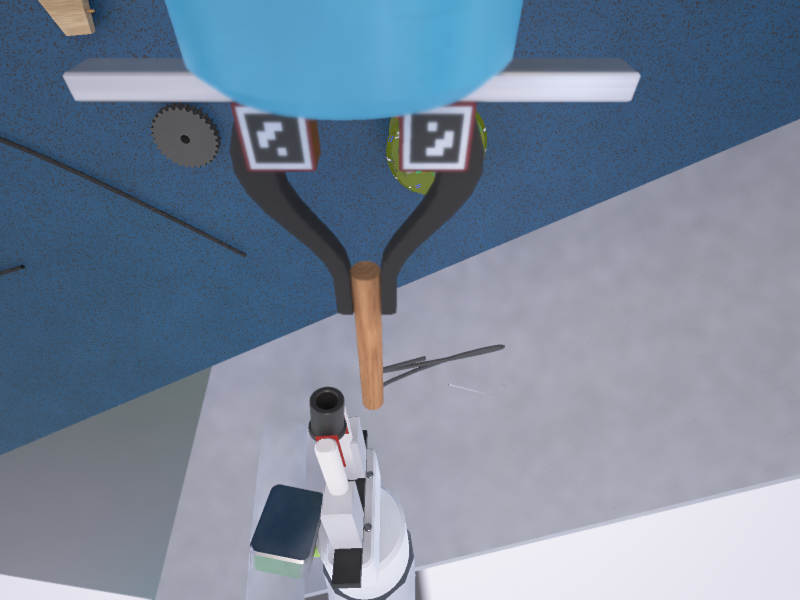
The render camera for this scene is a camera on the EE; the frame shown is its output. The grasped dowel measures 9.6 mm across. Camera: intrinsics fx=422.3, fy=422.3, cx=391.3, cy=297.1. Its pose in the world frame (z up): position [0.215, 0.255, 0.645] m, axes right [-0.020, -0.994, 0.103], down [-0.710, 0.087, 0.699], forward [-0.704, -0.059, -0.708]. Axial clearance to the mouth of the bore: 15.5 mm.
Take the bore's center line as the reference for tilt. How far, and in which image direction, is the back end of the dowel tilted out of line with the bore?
5° to the left

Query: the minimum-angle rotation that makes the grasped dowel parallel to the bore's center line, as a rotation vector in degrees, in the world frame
[0, 6, -5]

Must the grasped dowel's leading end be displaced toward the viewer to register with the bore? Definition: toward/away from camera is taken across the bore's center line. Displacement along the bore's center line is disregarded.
No

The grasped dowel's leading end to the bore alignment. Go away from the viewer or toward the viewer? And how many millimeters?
12.5 mm away

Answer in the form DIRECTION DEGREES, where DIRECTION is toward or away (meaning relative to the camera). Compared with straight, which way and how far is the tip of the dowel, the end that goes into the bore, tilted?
away 6

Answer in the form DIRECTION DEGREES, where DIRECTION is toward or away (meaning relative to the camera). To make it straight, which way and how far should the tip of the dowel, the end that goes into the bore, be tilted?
toward 6

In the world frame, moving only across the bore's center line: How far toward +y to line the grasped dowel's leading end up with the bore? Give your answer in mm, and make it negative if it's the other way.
21.0

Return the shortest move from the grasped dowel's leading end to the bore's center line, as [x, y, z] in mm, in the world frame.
[1.0, 21.0, -13.5]
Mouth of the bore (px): [327, 399]
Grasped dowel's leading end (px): [373, 400]
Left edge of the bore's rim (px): [315, 399]
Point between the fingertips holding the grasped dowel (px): [367, 309]
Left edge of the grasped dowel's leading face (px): [362, 401]
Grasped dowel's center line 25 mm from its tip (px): [371, 368]
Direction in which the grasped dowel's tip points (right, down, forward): [0.00, 0.70, 0.71]
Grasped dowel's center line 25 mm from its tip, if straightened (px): [376, 362]
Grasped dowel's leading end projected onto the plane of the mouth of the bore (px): [371, 421]
